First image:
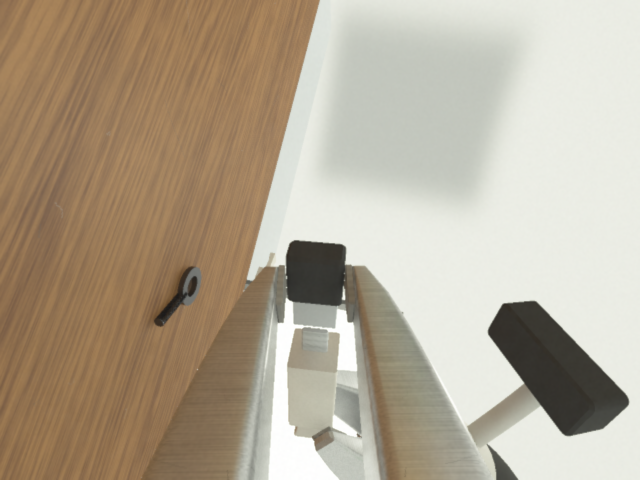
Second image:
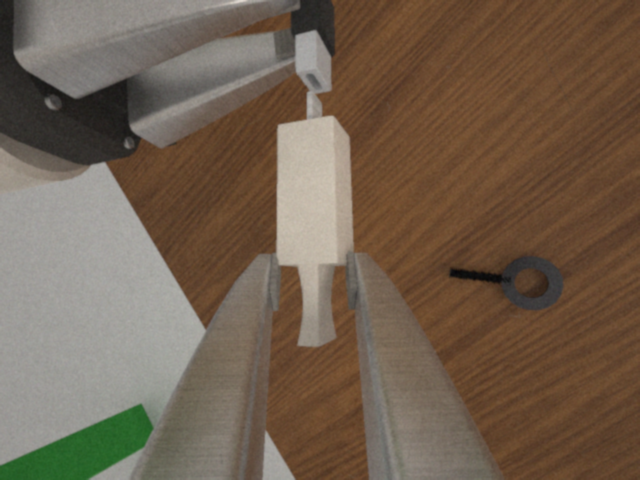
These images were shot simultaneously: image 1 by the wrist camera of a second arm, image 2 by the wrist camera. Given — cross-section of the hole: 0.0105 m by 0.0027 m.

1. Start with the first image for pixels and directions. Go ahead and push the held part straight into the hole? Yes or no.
Yes. It's lined up and straight, so push it straight in.
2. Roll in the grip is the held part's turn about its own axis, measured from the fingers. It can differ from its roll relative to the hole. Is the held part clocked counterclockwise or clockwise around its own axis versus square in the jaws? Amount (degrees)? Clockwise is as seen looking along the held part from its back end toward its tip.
21° counterclockwise
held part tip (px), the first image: [315, 329]
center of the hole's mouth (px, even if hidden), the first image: [315, 319]
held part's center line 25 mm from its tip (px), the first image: [313, 370]
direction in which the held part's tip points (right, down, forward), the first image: [0.03, -0.79, -0.61]
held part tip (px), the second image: [314, 98]
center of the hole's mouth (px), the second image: [314, 82]
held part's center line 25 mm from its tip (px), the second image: [315, 174]
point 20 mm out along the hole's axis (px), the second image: [315, 141]
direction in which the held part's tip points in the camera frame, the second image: [-0.02, -0.99, 0.11]
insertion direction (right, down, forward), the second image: [-0.01, -0.99, 0.12]
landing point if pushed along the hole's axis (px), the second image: [314, 82]
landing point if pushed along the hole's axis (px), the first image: [315, 319]
